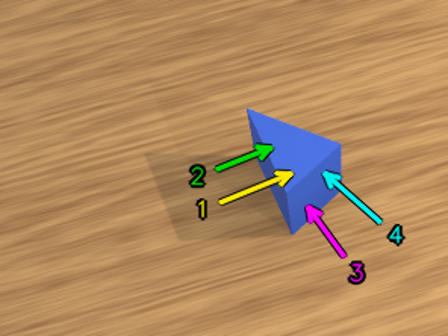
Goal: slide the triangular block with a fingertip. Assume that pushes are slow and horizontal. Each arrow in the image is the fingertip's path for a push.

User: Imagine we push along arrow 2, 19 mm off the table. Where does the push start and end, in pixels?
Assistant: From (217, 169) to (270, 148)

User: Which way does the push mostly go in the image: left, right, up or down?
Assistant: right

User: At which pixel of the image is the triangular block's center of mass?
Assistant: (293, 171)

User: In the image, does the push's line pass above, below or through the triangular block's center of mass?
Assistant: Above it

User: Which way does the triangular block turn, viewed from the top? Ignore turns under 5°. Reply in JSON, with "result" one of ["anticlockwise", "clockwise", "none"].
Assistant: {"result": "clockwise"}
